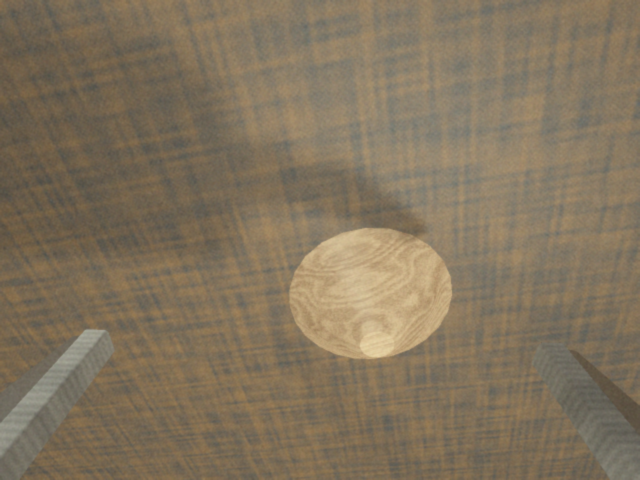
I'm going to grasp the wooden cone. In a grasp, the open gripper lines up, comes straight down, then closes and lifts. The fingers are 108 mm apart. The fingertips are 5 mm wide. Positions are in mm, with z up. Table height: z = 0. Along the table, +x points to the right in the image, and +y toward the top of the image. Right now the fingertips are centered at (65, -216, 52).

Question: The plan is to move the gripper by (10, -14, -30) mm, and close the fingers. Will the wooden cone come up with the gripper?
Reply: No

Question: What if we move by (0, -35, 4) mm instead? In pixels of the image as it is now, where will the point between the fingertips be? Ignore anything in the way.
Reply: (321, 442)
